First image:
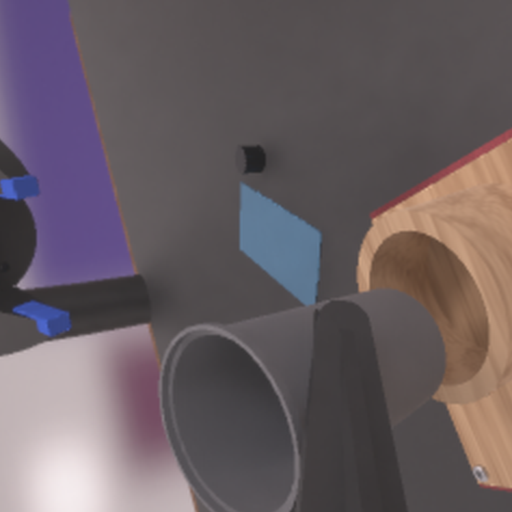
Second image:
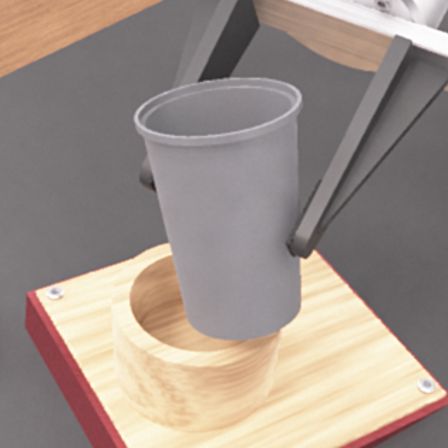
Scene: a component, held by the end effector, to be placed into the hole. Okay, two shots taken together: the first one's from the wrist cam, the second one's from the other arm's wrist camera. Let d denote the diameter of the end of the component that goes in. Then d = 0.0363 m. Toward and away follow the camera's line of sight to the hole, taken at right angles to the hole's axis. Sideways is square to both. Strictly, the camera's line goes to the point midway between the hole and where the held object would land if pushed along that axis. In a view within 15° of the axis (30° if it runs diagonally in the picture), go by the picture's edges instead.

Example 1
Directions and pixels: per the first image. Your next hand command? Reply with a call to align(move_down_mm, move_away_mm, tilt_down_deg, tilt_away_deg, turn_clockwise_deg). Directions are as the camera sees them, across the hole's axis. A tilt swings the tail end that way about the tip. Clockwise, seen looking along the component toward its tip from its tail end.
align(-6.0, -14.5, 1, 18, 0)
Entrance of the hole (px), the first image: (422, 309)
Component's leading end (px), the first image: (390, 348)
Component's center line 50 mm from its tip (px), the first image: (267, 406)
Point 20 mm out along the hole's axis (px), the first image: (368, 334)
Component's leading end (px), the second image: (243, 306)
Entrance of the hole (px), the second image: (199, 299)
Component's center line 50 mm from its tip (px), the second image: (223, 154)
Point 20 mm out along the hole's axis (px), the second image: (203, 252)
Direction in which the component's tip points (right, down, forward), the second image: [0.12, 0.79, 0.60]
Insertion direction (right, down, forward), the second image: [-0.09, 0.64, 0.77]
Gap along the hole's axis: 5.6 mm
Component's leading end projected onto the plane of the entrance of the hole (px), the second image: (242, 318)
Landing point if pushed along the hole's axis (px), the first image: (404, 341)

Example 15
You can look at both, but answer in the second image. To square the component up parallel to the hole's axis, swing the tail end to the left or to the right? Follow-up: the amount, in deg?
Right, 12°
